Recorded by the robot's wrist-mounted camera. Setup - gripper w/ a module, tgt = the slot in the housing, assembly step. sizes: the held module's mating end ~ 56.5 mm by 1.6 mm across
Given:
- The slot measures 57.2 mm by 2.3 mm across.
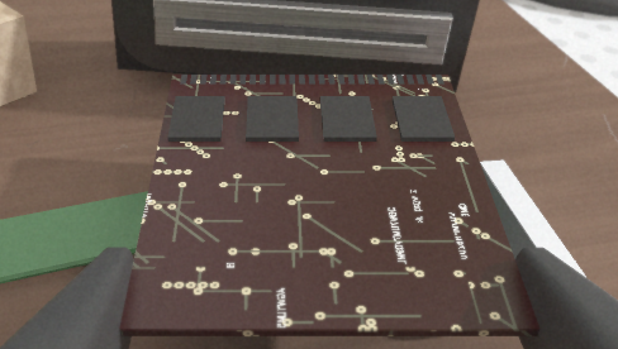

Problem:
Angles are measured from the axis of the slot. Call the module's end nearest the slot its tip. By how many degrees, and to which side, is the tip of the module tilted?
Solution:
2° to the left
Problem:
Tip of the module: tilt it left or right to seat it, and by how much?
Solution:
Right by 2°
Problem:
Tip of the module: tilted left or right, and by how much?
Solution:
Left by 2°
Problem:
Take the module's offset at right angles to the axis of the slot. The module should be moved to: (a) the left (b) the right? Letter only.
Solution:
a
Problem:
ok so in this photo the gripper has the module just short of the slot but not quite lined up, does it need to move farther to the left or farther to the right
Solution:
farther to the left
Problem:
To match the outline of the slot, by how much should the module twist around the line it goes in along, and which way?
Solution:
Clockwise, 3°.
